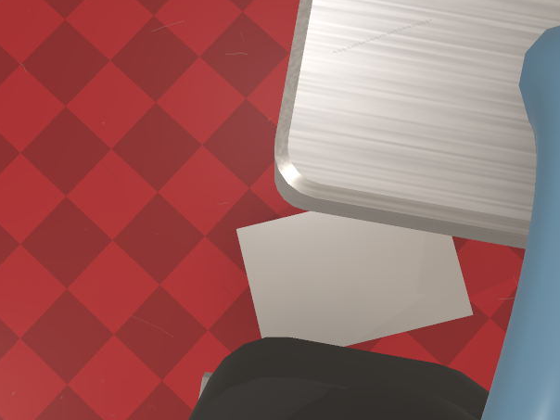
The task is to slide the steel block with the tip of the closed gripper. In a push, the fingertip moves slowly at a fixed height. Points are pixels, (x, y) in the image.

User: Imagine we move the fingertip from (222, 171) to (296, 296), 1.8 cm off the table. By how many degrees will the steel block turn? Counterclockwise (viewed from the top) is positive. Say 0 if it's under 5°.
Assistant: 42
